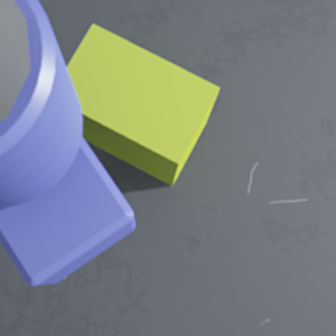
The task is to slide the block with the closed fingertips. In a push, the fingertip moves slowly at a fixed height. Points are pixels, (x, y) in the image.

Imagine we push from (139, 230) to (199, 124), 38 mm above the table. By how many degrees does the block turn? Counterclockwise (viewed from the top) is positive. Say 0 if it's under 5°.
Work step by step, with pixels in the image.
In the image, it goes mostly up.
The center of mass is at (135, 111).
The push's line passes right of the center of mass.
Pushing up, right of the center of mass, turns it counterclockwise.
Answer: 44
